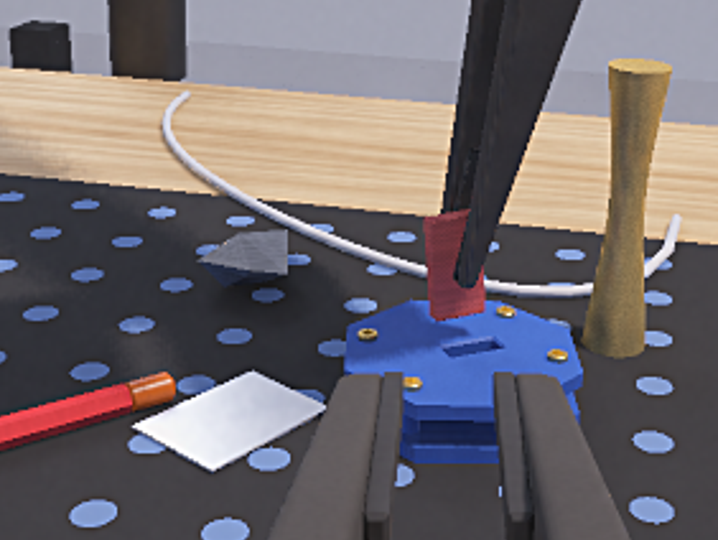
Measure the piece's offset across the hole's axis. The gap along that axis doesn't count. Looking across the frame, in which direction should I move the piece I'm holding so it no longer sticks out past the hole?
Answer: To the right.
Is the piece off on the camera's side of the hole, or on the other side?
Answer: the other side
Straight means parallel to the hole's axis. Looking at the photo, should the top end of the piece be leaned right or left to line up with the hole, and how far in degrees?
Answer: Right, 5°
